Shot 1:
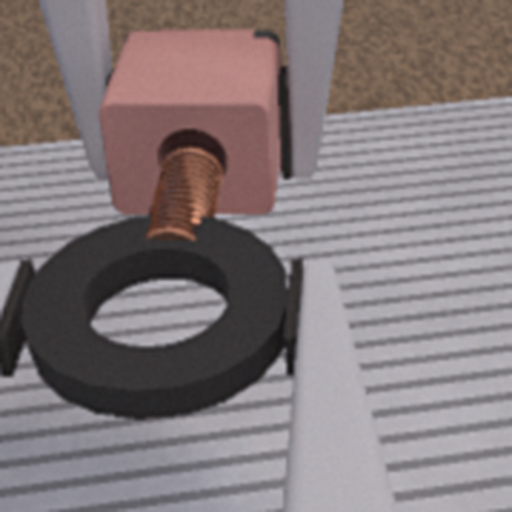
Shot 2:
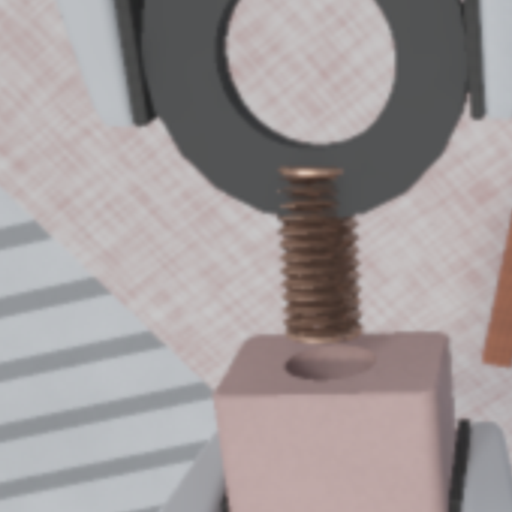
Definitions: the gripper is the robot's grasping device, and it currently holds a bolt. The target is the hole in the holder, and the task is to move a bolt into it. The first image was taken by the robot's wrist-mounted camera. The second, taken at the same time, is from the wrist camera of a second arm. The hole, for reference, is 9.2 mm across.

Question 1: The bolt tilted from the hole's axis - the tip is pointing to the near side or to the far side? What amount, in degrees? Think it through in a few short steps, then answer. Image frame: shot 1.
If it were straight, the bolt would be seen about 31° from end-on
It's seen about 38° from end-on
Its tail end leans 38 - 31 = 7° to the far side, so its tip points to the near side
Final answer: Near side, 7 degrees
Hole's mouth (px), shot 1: (192, 160)
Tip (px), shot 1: (192, 171)
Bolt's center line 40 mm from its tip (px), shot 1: (138, 398)
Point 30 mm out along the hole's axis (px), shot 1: (160, 292)
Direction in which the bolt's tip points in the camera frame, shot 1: [0.03, -0.68, 0.73]
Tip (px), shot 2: (323, 334)
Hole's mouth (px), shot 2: (330, 362)
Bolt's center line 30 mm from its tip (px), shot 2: (307, 15)
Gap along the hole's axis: 3.0 mm
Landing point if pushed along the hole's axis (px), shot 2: (326, 362)
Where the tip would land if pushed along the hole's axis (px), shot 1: (195, 160)
